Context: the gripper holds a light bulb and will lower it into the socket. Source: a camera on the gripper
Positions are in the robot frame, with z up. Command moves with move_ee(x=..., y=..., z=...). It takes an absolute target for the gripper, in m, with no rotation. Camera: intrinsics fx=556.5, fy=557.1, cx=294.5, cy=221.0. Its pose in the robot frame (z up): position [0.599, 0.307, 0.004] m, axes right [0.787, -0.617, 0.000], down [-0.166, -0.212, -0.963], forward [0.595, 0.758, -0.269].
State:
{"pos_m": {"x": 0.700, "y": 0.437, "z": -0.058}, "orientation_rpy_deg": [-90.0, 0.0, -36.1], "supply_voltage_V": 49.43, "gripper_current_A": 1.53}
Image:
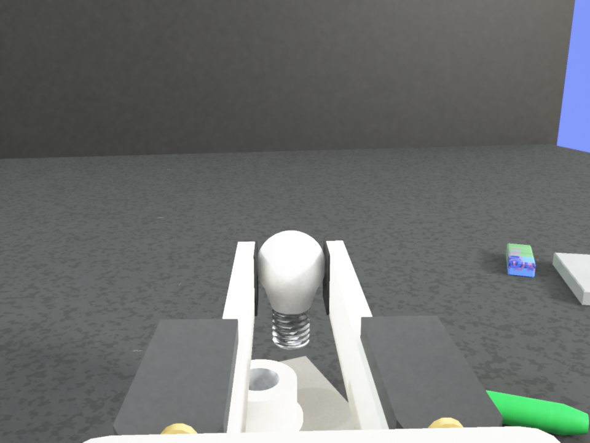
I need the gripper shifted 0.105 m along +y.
move_ee(x=0.700, y=0.542, z=-0.058)

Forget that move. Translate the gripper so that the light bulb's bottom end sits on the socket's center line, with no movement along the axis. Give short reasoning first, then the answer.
Now at {"x": 0.700, "y": 0.437, "z": -0.058}
Move by {"x": -0.011, "y": 0.003, "z": 0.000}
x: 0.700 - 0.011 = 0.689
y: 0.437 + 0.003 = 0.440
z: -0.058 + 0.000 = -0.058
Final answer: move_ee(x=0.689, y=0.440, z=-0.058)
